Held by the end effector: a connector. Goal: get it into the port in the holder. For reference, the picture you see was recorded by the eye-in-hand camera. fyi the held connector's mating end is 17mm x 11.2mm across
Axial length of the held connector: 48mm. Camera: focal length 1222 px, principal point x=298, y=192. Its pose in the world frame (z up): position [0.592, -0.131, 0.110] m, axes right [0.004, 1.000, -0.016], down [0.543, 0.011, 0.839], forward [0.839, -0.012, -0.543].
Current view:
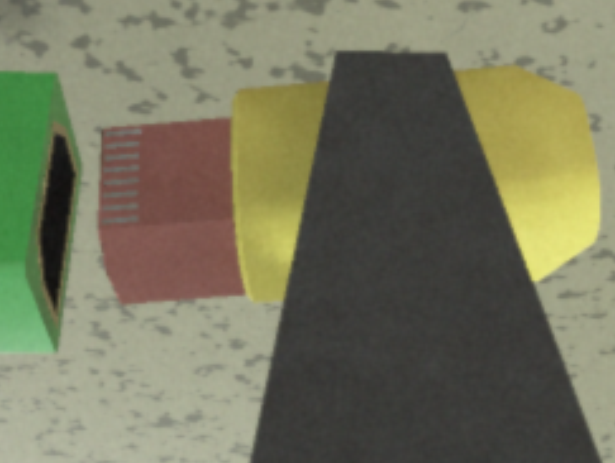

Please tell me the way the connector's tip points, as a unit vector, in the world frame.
[0.08, -1.00, 0.06]

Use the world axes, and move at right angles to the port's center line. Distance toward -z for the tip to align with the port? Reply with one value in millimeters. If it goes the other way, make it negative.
-0.9

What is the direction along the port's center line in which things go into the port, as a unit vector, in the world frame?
[0.00, -1.00, 0.00]

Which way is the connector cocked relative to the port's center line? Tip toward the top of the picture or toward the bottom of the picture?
down

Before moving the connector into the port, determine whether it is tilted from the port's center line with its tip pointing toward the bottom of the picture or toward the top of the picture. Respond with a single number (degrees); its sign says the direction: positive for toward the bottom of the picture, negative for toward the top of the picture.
+5.3

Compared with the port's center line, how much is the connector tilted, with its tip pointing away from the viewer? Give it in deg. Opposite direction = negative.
+1.9

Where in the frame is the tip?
x=110, y=206

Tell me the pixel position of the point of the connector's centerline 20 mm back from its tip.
x=304, y=190

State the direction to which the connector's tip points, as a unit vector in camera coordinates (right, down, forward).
[-1.00, 0.08, 0.04]

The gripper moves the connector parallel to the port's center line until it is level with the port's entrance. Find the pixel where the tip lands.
x=57, y=205

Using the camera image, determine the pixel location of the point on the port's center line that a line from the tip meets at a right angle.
x=110, y=214

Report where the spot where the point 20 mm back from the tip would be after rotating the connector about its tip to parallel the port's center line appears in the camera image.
x=305, y=208
